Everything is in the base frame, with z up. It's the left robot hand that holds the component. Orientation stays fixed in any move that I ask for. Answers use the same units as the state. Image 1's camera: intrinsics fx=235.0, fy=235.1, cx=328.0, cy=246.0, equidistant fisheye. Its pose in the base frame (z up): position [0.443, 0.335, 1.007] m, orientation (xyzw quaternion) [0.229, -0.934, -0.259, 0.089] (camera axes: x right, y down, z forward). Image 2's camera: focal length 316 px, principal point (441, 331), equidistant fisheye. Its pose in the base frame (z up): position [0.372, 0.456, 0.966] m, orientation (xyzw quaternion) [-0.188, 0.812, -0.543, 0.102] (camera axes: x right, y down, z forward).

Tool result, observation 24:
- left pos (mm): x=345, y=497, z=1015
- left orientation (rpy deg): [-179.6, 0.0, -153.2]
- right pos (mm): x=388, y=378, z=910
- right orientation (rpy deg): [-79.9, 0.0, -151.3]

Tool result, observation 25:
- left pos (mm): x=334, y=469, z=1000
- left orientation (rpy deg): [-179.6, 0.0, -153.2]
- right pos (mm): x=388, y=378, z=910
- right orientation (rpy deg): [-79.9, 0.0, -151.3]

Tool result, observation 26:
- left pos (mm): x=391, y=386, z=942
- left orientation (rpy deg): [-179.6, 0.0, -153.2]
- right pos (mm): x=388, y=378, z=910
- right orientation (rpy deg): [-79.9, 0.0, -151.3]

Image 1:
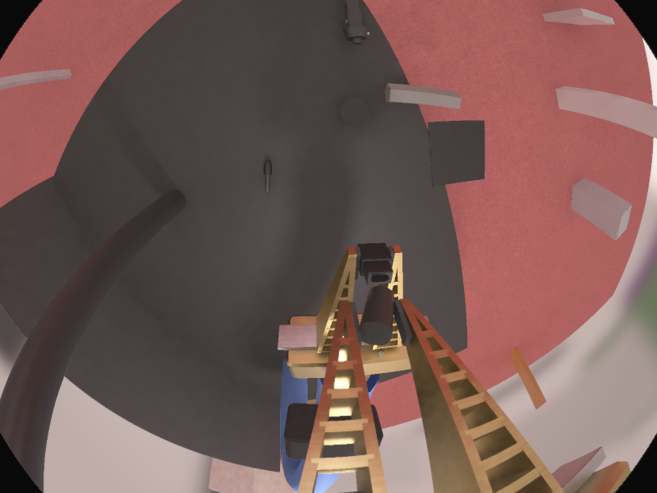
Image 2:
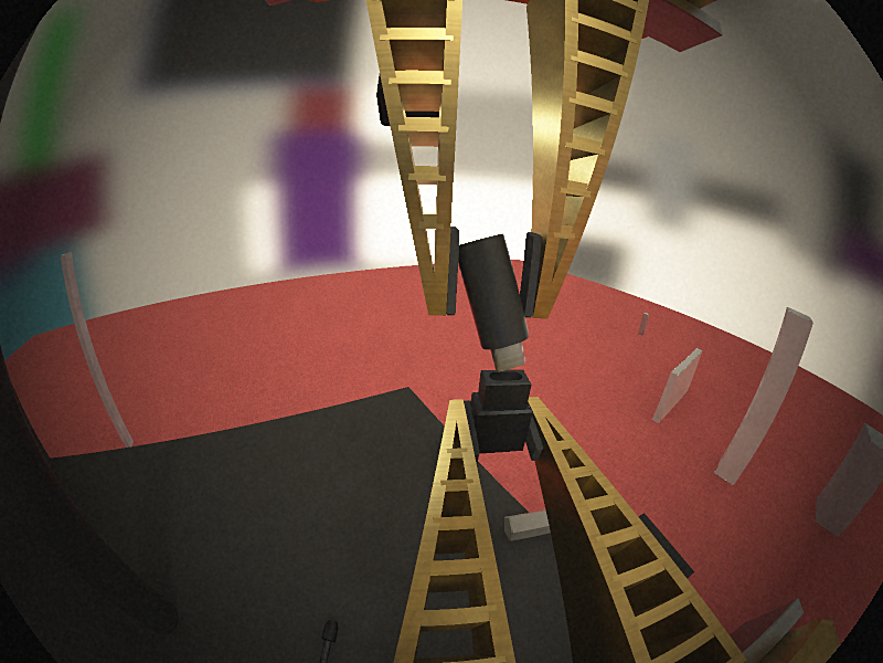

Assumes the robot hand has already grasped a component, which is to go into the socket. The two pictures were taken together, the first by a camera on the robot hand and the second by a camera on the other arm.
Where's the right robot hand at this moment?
x=388, y=378, z=910

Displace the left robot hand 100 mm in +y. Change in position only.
x=0, y=100, z=0

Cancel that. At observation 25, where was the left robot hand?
x=334, y=469, z=1000
